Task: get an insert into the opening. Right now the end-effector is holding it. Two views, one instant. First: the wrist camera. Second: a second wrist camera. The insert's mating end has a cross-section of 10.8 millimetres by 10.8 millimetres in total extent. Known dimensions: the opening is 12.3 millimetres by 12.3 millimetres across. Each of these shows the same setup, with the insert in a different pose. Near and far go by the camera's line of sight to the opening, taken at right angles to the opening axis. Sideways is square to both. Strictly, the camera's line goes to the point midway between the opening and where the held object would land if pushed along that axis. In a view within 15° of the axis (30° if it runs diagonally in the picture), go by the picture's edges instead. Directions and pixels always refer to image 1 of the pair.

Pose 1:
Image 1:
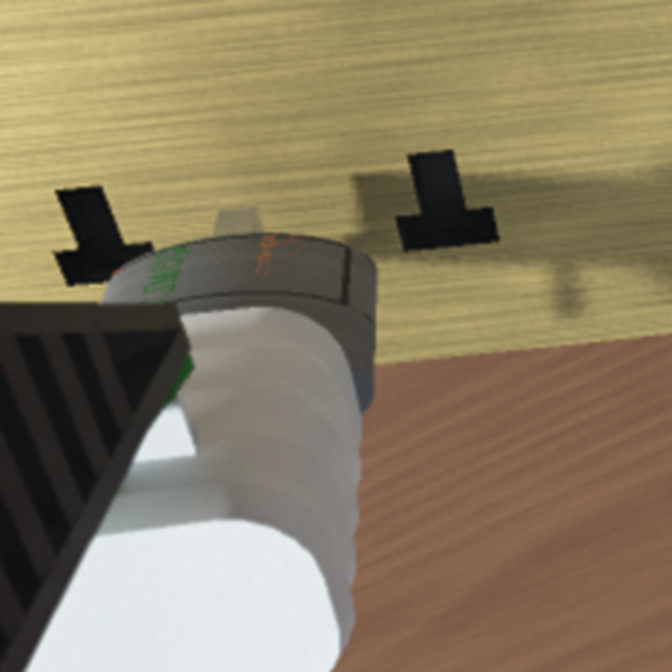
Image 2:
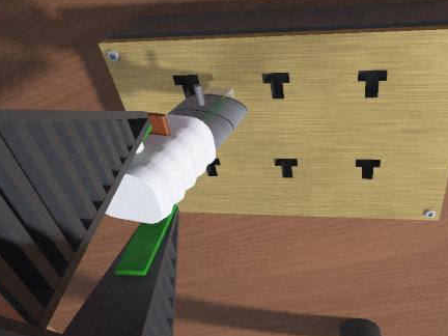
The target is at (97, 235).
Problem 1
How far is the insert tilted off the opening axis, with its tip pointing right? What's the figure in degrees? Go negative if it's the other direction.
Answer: -7

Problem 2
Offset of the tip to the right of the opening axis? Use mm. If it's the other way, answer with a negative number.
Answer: +21

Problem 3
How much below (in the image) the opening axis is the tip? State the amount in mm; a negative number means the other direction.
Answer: -2
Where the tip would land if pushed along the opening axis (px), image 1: (270, 212)
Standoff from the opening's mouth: 12 mm

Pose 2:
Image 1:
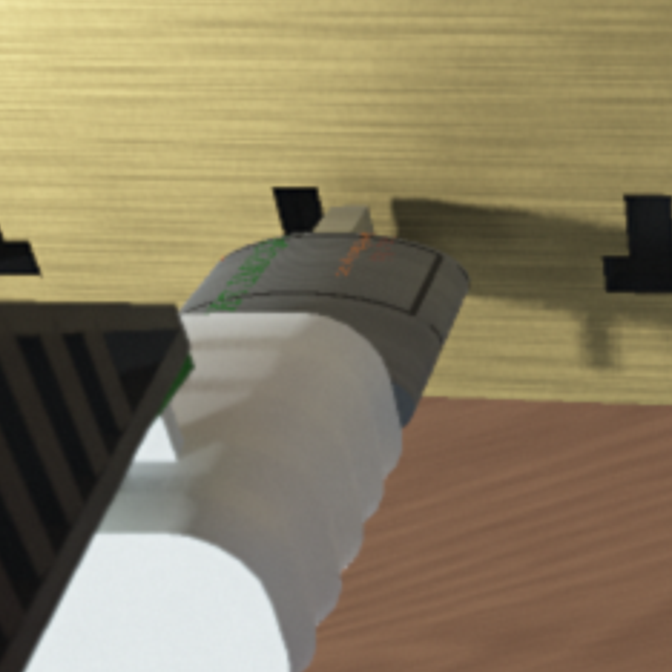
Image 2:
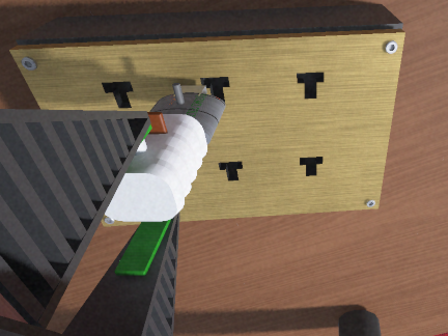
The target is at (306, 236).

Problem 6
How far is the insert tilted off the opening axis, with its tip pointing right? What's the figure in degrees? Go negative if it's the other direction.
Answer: -4

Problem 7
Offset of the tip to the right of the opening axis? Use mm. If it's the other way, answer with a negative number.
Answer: +5

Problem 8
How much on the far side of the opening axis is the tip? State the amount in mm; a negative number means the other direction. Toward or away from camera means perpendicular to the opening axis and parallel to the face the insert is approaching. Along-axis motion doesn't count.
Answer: -7
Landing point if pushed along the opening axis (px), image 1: (373, 234)
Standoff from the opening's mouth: 4 mm

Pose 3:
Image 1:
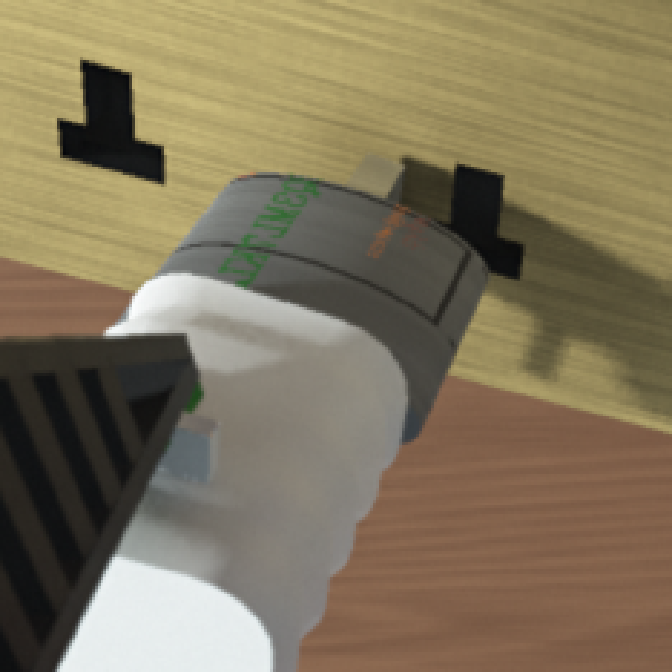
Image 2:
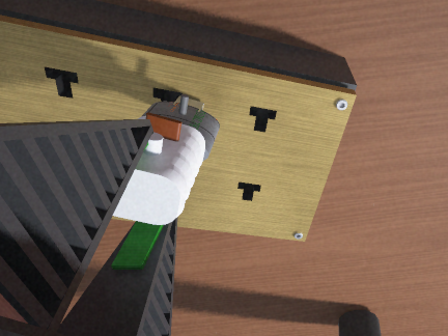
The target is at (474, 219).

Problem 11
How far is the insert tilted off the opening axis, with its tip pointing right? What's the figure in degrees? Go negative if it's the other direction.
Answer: -1

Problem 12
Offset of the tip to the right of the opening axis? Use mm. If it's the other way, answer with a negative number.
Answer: -10

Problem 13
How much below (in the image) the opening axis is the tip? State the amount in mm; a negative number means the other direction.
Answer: -3

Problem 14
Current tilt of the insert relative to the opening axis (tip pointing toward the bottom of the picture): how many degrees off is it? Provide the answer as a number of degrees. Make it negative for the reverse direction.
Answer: -7
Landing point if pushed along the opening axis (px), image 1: (387, 192)
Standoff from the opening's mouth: 2 mm
